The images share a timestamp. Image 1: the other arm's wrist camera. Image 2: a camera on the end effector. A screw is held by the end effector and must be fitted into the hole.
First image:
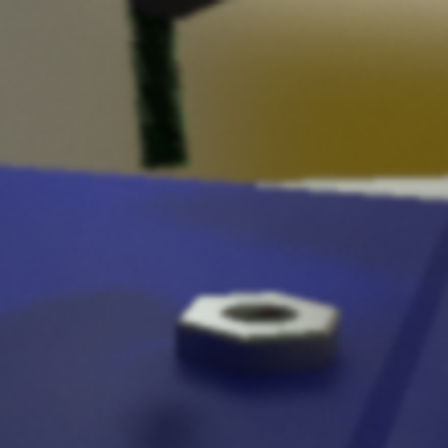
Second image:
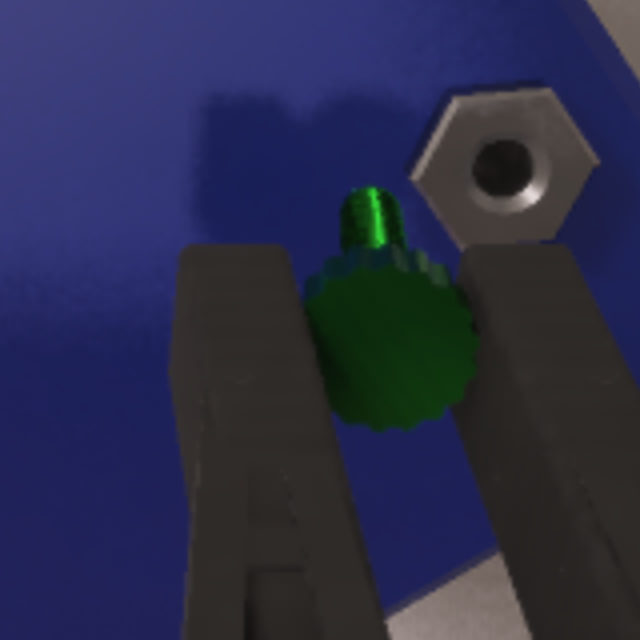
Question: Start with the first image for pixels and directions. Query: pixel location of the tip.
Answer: (165, 166)
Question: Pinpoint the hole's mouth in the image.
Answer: (259, 313)
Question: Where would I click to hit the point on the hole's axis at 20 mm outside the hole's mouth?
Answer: (269, 43)
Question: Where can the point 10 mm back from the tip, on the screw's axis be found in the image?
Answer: (152, 34)
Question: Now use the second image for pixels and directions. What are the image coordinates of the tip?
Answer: (370, 214)
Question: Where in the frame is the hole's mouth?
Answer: (506, 172)
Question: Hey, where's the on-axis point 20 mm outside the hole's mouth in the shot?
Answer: (589, 271)
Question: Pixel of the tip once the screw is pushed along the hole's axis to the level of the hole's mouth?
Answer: (348, 173)
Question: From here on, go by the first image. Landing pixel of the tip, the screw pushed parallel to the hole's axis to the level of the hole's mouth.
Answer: (162, 284)
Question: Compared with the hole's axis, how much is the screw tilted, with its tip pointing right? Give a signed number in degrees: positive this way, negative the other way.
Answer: 7
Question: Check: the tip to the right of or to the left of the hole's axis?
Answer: left
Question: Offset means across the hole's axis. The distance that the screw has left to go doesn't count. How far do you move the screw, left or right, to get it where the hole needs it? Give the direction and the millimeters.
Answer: 7.3 mm right
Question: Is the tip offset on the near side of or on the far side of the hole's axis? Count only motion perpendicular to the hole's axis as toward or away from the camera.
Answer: far side
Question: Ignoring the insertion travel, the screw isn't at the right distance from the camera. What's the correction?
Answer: Bring it closer to the camera.
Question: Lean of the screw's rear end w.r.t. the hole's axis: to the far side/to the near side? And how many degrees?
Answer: 3° to the far side
